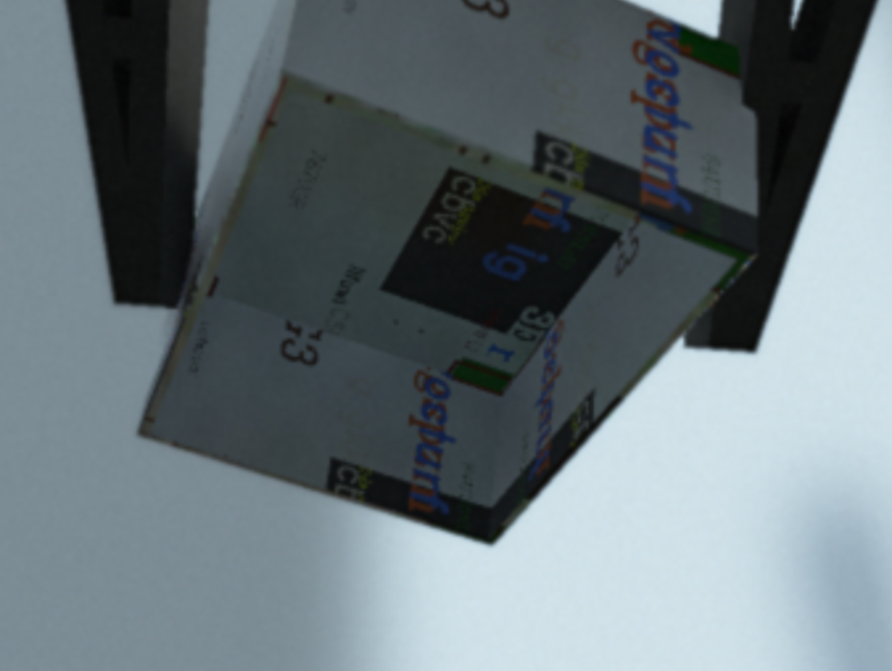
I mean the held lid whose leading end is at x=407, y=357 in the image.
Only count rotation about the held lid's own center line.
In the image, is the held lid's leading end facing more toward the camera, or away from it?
toward

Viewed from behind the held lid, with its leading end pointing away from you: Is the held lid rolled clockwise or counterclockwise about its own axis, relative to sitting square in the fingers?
counterclockwise

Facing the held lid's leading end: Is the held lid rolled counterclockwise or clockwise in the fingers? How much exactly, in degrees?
clockwise, 20°
